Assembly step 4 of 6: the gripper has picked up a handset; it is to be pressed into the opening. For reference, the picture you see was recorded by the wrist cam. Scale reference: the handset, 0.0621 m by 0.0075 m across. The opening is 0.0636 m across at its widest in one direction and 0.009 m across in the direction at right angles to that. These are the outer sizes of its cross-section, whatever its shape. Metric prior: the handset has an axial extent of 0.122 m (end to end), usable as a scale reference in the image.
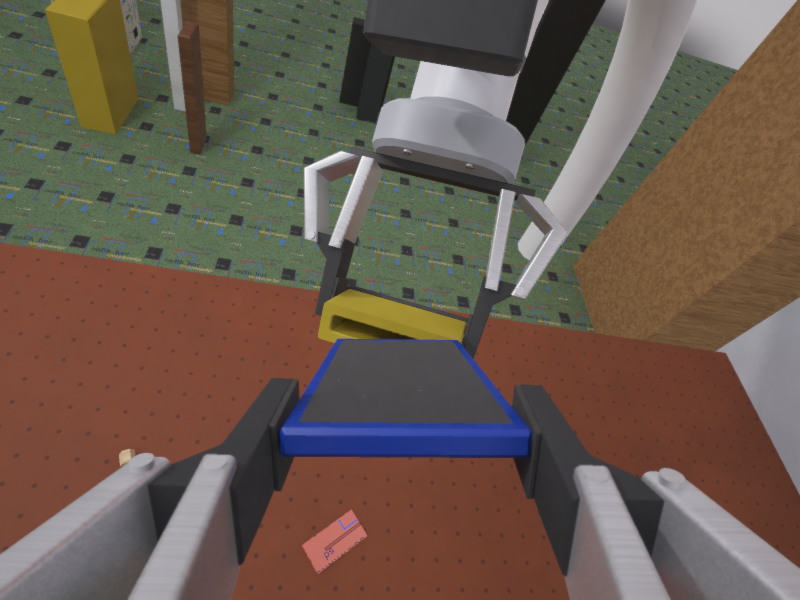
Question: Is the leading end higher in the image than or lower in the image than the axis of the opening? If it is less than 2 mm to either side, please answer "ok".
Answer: ok

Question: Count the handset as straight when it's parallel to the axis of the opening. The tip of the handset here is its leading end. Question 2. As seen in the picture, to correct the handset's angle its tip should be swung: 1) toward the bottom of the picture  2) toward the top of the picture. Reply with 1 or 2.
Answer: 2

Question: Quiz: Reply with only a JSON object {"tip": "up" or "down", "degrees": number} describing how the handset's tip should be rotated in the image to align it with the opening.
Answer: {"tip": "up", "degrees": 7}

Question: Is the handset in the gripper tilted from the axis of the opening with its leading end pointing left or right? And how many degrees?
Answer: 14° left

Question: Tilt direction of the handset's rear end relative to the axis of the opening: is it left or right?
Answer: Right

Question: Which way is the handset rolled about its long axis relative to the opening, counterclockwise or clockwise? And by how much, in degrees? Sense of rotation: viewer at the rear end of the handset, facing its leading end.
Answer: 13° counterclockwise

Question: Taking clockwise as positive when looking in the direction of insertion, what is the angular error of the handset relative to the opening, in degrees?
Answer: -13°
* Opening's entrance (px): (387,339)
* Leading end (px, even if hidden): (397,346)
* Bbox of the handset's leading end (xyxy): [339, 340, 456, 351]
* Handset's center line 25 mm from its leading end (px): (398,356)
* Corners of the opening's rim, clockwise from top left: (332,315), (447,349), (442,364), (329,330)
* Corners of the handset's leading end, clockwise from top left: (339,340), (456,341), (455,351), (339,350)
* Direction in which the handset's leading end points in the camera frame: [-0.02, -0.10, 0.99]
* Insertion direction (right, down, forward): [0.21, -0.21, 0.95]
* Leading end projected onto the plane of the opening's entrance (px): (400,341)
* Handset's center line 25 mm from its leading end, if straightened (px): (385,362)
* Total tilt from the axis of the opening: 15°
